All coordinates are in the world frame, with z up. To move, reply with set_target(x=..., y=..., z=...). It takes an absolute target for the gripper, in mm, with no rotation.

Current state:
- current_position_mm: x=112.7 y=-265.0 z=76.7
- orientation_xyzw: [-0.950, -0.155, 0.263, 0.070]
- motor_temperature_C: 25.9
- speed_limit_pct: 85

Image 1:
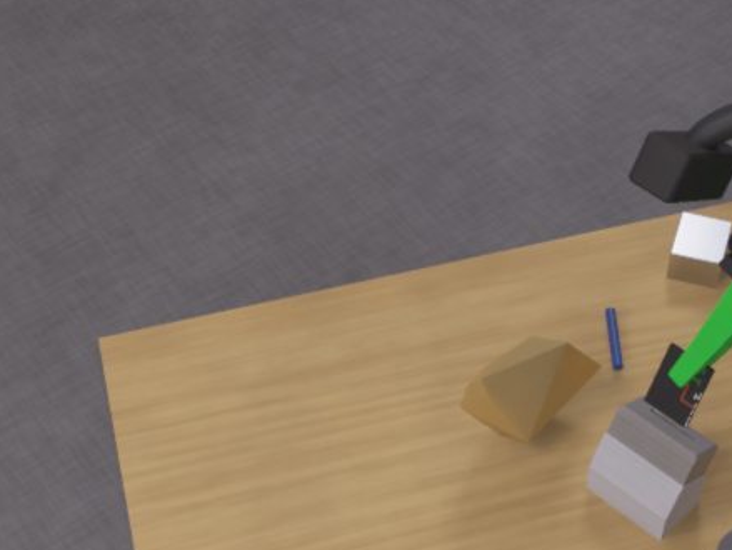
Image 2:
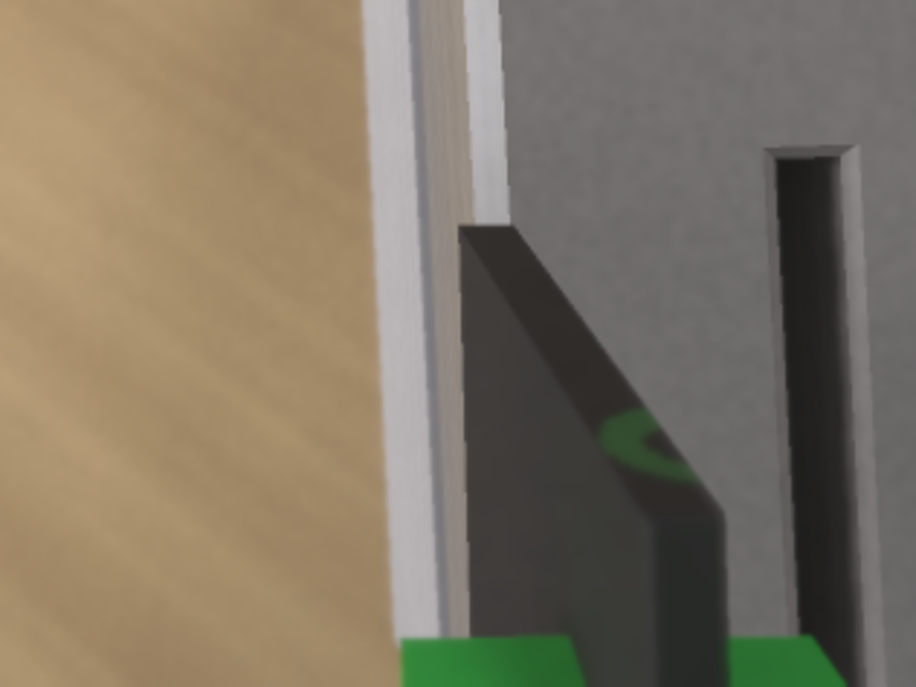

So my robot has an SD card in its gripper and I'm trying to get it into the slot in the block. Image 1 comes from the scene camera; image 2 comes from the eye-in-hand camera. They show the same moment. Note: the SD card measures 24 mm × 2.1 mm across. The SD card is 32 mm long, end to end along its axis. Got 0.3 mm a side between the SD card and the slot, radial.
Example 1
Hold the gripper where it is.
set_target(x=112.7, y=-265.0, z=76.7)
